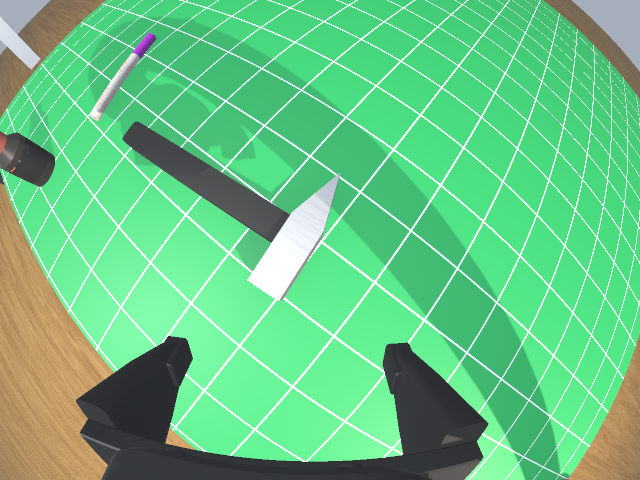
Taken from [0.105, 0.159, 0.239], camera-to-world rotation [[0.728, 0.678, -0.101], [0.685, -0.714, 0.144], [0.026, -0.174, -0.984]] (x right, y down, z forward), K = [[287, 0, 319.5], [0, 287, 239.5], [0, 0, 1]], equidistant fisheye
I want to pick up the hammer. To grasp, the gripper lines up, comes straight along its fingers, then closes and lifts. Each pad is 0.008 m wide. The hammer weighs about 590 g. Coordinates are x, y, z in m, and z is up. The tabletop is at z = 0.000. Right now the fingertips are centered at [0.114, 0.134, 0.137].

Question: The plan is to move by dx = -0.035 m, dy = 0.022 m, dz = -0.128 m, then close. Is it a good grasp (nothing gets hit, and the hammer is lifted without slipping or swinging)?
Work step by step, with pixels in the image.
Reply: Open fingertips: [243, 269] and [331, 271]
Their height above the table: 0.009 m
Way in: clear.
The fingers overlap it by 0.025 m from their tips.
Width at the pads: 0.038 m
Once gripped, the pads press on it about 10° from head-on.
Weight: about 590 g
Center of mass: [283, 235]
That's more twist than the pads can resist.
Answer: No

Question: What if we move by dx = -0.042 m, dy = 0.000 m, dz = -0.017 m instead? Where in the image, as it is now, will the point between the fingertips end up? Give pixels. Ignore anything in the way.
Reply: [217, 276]

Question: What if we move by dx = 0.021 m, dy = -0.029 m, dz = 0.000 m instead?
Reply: [275, 440]
